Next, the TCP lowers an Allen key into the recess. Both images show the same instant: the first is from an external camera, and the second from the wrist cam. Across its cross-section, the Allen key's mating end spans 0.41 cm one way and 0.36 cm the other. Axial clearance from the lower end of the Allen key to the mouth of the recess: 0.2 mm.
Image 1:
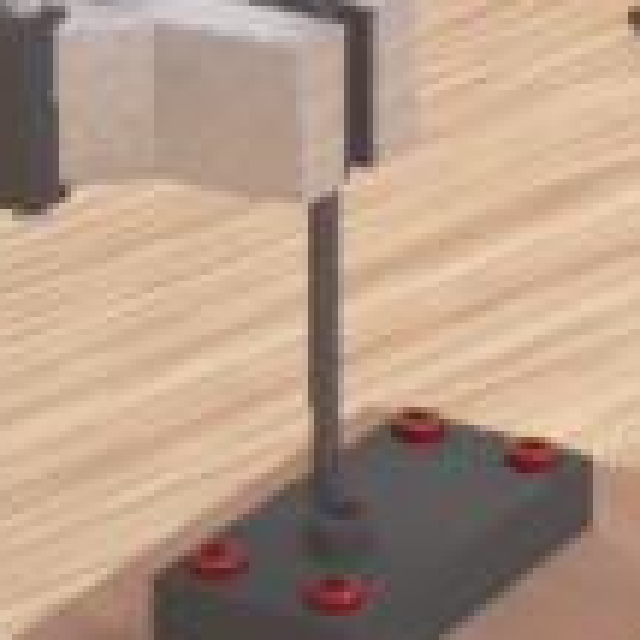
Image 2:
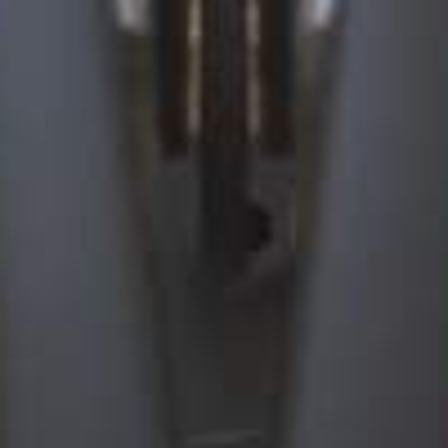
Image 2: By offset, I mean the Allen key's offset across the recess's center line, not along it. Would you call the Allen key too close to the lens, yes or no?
Yes
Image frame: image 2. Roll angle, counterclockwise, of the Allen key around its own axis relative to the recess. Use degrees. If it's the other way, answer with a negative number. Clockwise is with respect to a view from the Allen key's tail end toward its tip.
0
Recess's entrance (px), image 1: (340, 510)
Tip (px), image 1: (326, 498)
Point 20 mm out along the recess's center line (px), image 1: (337, 355)
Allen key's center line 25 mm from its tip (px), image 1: (324, 303)
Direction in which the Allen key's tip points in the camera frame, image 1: [-0.02, 0.95, 0.31]
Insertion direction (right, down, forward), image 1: [0.00, 0.95, 0.32]
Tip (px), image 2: (224, 261)
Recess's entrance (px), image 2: (243, 227)
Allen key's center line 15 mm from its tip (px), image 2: (224, 140)
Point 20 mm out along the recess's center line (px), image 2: (249, 62)
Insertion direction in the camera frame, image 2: [-0.01, 0.72, 0.69]
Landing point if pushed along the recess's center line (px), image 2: (223, 263)
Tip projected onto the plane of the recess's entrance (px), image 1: (326, 500)
